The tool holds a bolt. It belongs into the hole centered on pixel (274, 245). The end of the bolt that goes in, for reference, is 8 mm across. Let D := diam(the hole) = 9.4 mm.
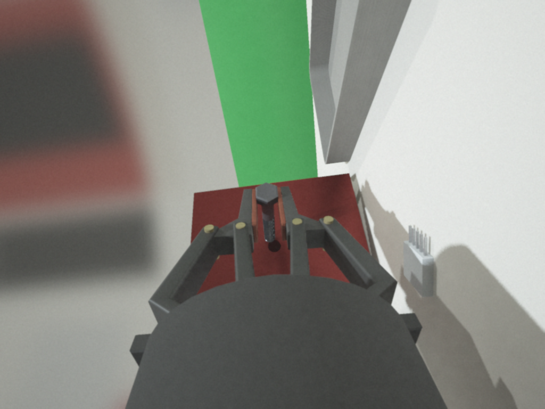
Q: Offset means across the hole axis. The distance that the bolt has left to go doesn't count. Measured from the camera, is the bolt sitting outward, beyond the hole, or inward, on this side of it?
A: Outward

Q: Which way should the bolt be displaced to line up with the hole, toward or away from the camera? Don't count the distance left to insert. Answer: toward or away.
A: toward

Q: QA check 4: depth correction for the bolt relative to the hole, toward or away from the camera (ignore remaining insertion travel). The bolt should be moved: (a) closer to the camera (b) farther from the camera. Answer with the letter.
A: a

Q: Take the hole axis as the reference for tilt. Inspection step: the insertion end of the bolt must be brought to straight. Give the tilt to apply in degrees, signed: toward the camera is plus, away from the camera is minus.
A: -5°

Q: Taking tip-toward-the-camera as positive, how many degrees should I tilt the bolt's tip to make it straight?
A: -5 degrees

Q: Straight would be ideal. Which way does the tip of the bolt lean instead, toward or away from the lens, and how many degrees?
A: Toward the lens, 5°

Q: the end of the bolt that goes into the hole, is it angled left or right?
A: left

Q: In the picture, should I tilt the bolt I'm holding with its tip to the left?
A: No

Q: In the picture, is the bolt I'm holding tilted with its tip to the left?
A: Yes

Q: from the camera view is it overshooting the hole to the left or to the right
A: to the left
